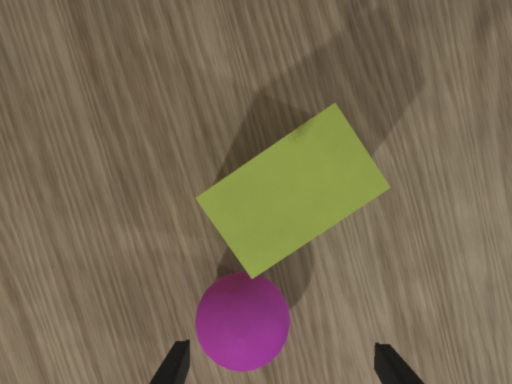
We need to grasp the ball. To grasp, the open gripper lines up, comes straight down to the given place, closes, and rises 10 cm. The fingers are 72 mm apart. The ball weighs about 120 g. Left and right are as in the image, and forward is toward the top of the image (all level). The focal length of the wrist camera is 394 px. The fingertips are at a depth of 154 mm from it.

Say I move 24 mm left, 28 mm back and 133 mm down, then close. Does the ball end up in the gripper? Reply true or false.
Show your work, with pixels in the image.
Open fingertips: (189, 297) and (287, 298)
Their height above the table: 49 mm
Way in: clear.
The fingers overlap it by 19 mm from their tips.
They meet a corner or a slope.
That's too steep for friction to hold.
Answer: false
